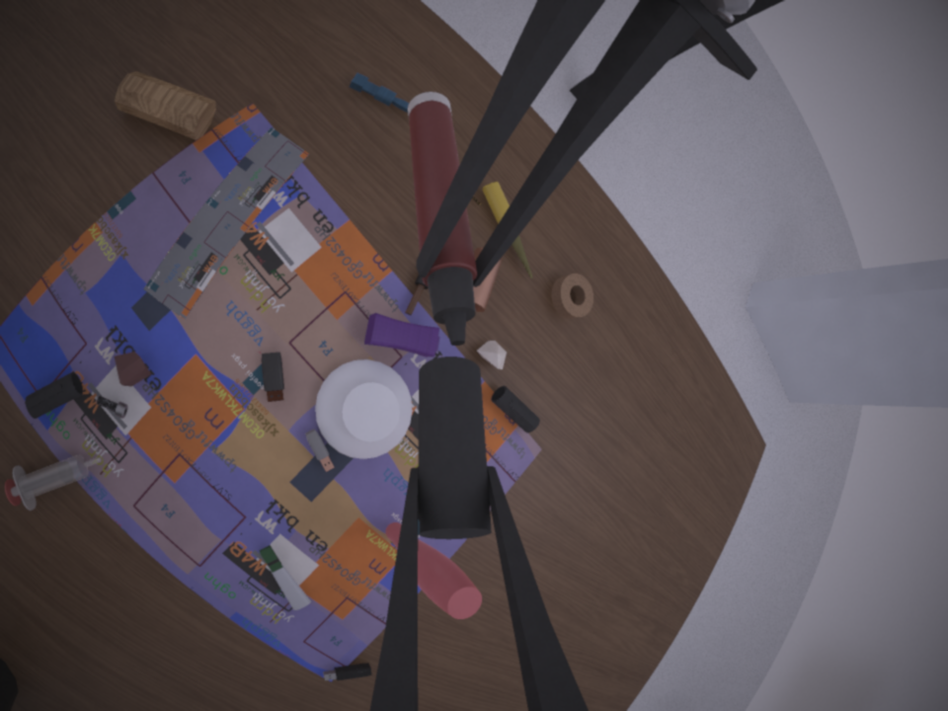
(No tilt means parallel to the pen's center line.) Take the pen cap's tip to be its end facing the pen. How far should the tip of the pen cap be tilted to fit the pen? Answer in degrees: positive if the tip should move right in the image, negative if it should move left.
-4.2°

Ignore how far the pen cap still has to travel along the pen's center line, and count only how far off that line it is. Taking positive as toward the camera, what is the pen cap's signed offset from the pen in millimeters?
-4.2 mm

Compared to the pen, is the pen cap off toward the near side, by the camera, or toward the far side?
Toward the far side, 4.2 mm.

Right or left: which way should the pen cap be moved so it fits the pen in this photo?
right

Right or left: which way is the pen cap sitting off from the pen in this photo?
left

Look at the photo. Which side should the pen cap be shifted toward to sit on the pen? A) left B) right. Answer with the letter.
B

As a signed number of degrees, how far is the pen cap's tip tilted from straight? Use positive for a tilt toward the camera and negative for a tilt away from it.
-13.5°
